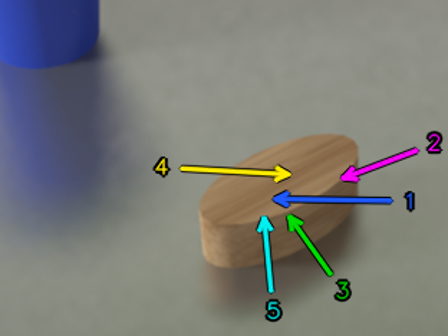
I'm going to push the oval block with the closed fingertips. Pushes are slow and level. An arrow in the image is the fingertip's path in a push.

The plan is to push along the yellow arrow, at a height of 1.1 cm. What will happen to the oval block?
It slides, and turns clockwise by about 30° (seen from above).
